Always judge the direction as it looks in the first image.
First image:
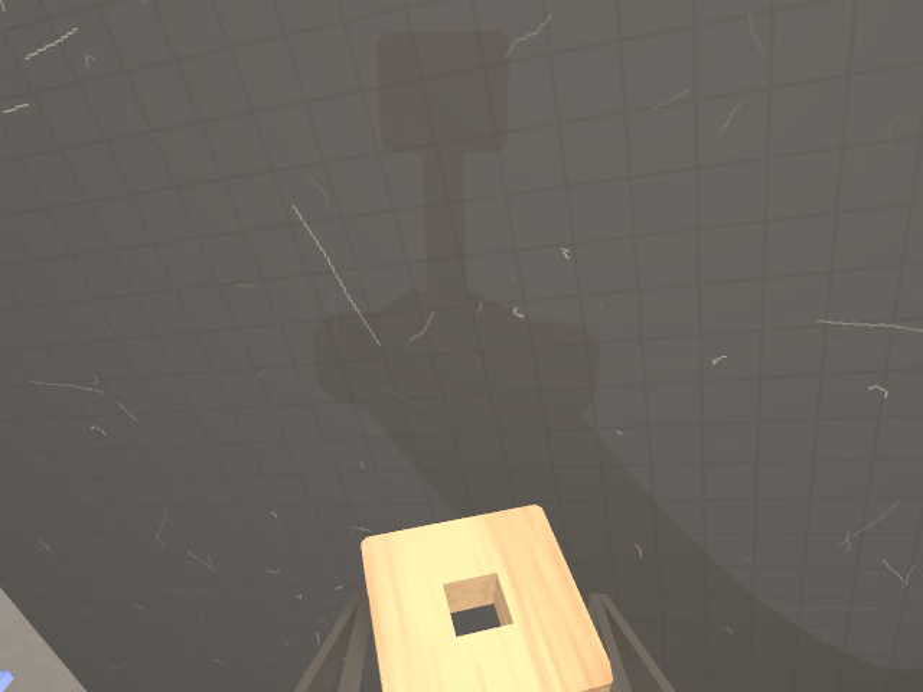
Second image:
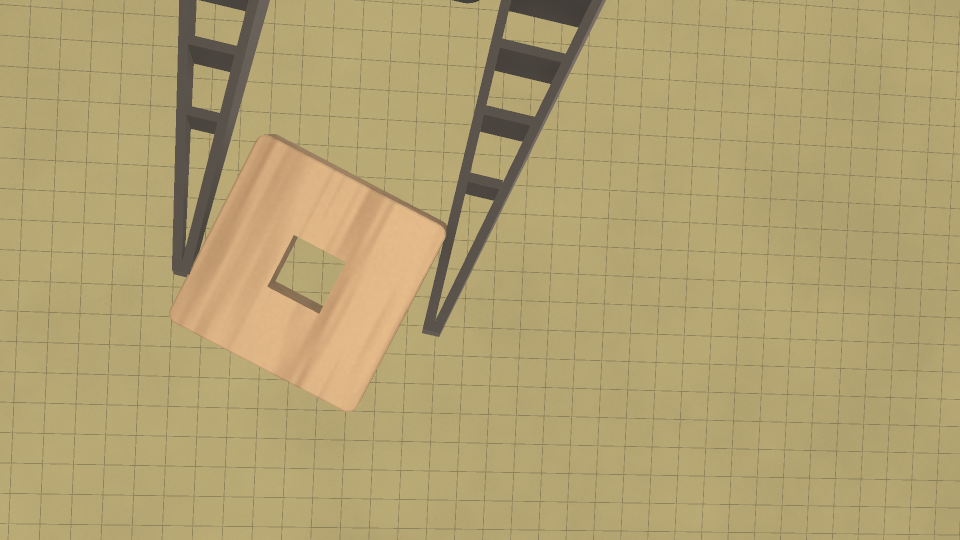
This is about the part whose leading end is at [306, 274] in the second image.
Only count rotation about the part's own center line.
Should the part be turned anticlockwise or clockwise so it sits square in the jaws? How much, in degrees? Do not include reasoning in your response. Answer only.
clockwise, 14°
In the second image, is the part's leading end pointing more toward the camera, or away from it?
toward
